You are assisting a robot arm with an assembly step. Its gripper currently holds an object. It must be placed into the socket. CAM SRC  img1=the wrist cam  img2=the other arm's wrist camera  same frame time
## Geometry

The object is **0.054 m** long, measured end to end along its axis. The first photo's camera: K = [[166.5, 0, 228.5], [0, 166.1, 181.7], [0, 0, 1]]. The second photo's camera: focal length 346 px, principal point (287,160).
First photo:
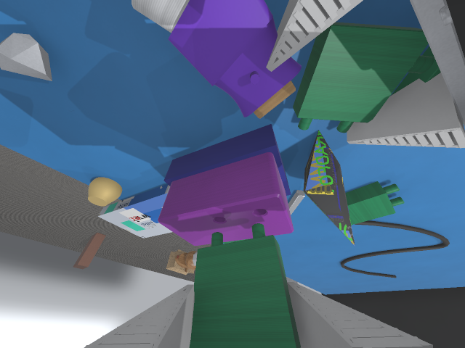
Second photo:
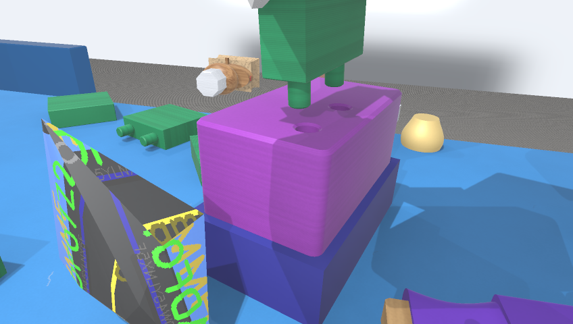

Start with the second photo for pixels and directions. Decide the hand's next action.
Tilt the object's rear end 3 deg to the right and 2 deg away from the viewer, pivoting on its leading end. Shift the object 3.1 mm to the right and 5.1 mm toward the viewer. Then push it straight in.
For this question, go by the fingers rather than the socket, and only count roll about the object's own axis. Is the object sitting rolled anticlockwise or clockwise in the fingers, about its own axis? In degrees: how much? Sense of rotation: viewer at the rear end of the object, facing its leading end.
23 deg anticlockwise
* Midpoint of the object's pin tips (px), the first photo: (236,230)
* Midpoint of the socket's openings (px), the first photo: (238,216)
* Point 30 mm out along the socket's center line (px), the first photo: (238,267)
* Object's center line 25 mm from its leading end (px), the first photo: (239,273)
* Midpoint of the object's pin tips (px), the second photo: (318,94)
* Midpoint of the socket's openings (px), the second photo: (325,116)
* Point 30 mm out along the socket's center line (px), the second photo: (332,26)
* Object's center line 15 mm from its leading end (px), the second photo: (318,51)
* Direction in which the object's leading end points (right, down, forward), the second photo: [0.03, 0.89, 0.46]
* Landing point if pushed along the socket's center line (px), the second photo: (317,111)
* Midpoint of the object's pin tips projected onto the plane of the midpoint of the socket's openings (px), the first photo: (236,221)
